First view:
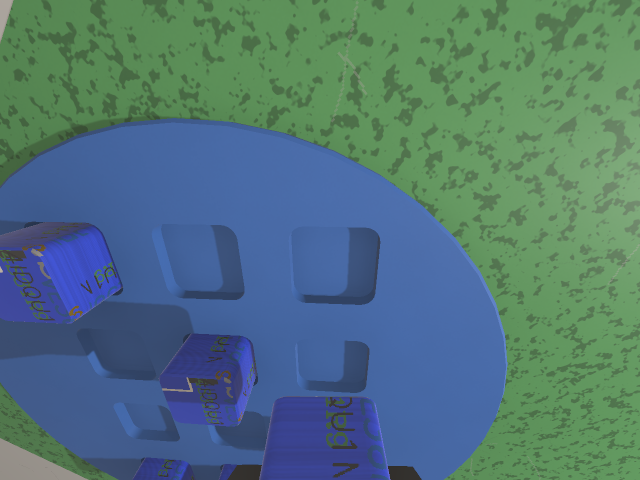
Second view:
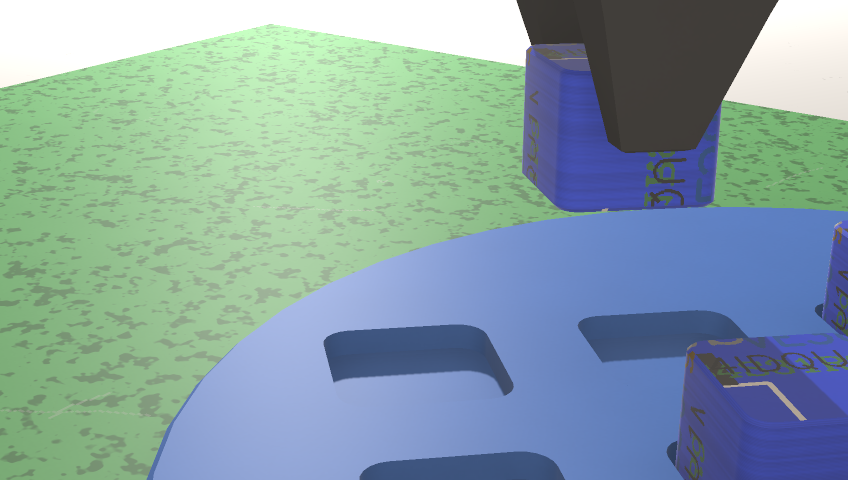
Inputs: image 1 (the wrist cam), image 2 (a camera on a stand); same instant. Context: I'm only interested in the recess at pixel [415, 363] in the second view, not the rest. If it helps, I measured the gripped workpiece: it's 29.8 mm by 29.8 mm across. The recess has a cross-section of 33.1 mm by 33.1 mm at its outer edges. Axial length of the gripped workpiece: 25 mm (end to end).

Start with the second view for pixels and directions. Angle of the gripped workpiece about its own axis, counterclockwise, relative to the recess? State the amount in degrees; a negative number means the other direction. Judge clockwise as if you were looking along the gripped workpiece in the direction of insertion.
0
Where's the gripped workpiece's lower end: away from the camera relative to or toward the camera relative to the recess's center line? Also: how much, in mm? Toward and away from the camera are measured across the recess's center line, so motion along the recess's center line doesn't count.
away, 7.9 mm
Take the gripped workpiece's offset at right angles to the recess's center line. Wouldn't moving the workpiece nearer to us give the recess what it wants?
Yes
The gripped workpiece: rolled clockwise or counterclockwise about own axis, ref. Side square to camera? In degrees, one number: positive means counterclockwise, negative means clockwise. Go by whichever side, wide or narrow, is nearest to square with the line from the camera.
19
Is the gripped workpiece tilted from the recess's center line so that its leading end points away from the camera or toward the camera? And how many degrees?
toward, 3°
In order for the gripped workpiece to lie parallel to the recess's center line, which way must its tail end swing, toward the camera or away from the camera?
toward
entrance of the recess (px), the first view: (333, 268)
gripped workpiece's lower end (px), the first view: (324, 427)
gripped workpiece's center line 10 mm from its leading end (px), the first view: (324, 467)
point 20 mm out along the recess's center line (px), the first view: (332, 300)
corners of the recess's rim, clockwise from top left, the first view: (287, 226), (381, 227), (374, 305), (292, 302)
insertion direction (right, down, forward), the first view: [0.07, -0.39, 0.92]
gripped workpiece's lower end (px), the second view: (614, 188)
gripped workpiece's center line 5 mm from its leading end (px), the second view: (615, 162)
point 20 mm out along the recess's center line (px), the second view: (417, 266)
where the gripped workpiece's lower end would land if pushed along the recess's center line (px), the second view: (602, 354)
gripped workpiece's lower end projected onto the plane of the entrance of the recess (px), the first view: (328, 341)
